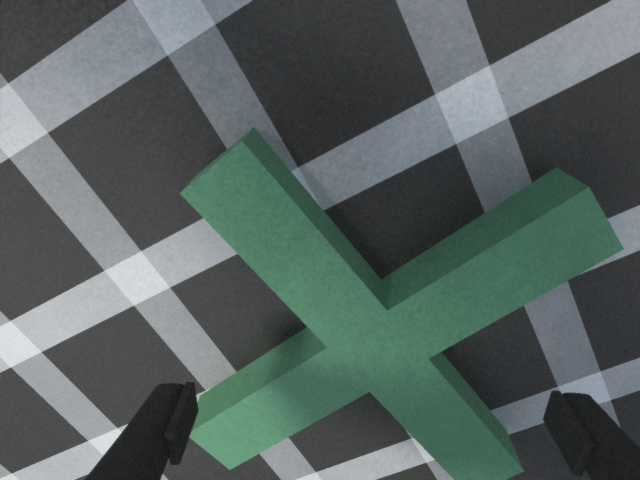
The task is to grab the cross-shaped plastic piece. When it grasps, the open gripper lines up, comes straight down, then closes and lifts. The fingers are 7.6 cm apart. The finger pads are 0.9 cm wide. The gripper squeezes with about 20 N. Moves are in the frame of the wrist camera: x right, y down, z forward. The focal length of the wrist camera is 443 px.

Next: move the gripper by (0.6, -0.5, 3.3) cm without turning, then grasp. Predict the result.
It's held firmly, and lifts cleanly.

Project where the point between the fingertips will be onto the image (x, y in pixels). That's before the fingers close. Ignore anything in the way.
(378, 341)

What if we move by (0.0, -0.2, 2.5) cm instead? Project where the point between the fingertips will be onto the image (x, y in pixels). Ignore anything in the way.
(360, 359)

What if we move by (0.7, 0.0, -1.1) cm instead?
(412, 420)
